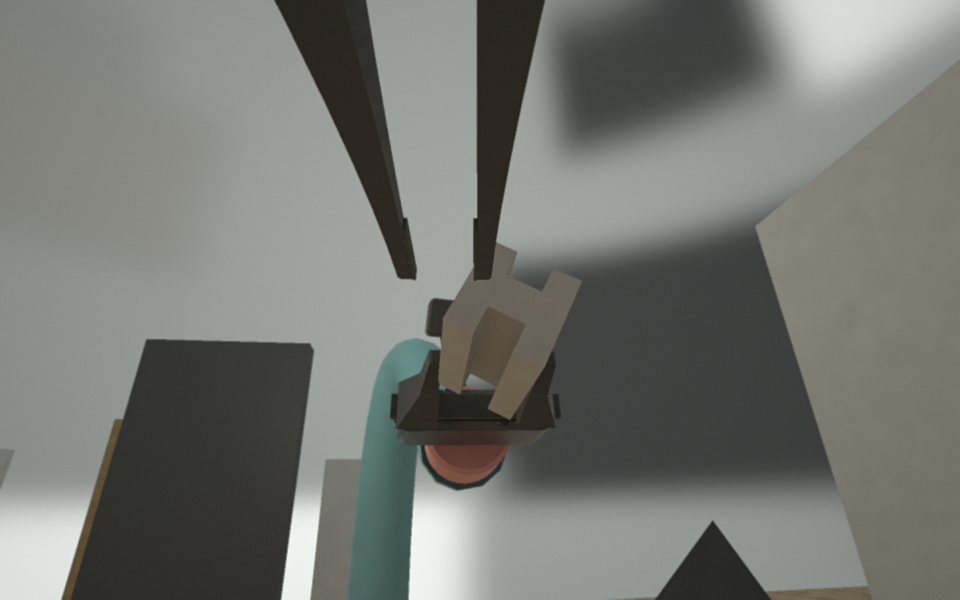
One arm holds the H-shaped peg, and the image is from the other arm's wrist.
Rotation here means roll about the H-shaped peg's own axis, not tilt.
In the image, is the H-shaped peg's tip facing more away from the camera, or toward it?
toward
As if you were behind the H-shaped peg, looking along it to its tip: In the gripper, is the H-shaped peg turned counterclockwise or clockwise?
counterclockwise
